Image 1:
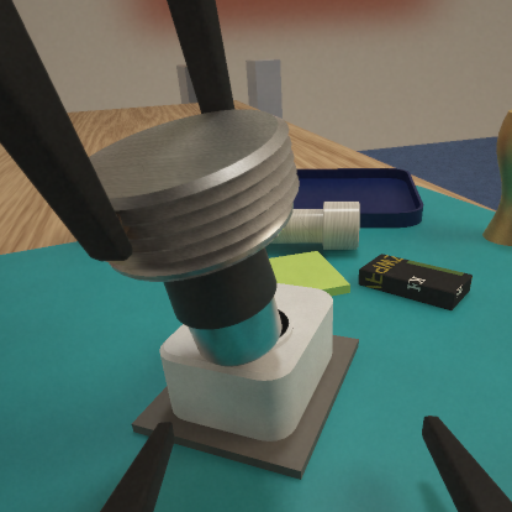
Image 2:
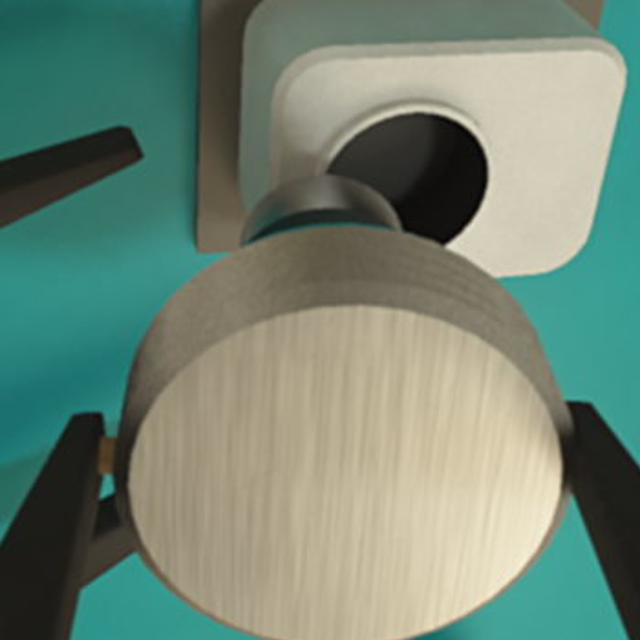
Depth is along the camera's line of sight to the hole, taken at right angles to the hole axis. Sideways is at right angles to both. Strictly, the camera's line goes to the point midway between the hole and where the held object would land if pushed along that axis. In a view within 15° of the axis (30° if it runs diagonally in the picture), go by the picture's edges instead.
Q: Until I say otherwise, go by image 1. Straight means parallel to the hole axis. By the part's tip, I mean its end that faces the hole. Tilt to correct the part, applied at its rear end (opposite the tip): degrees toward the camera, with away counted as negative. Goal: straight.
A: -7°
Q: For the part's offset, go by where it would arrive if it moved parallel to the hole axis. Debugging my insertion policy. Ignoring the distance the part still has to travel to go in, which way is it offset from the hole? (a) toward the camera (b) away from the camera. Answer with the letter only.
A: a
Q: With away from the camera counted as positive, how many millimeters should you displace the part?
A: 17.8 mm
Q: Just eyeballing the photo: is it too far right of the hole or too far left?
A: It's too far left.
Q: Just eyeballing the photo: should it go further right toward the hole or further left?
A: It should go further right.
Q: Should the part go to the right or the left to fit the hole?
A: It should go to the right.
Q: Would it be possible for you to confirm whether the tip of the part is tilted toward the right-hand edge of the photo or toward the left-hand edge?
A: It is tilted toward the right-hand edge.
